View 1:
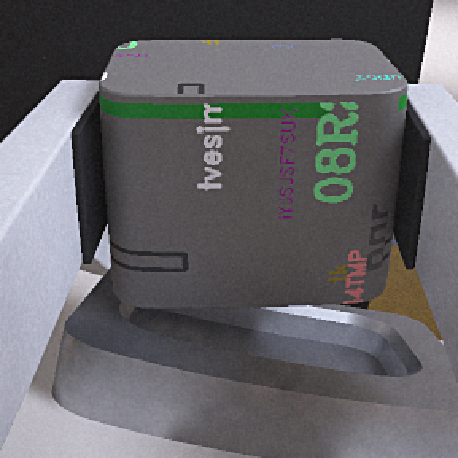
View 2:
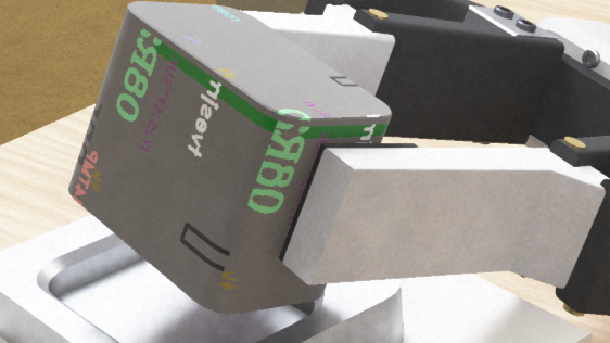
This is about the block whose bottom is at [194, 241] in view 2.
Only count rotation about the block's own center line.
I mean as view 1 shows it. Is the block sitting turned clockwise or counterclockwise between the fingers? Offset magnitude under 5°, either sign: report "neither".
neither
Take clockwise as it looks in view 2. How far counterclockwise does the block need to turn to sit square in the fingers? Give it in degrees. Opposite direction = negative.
-4
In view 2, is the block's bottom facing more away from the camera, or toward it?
away
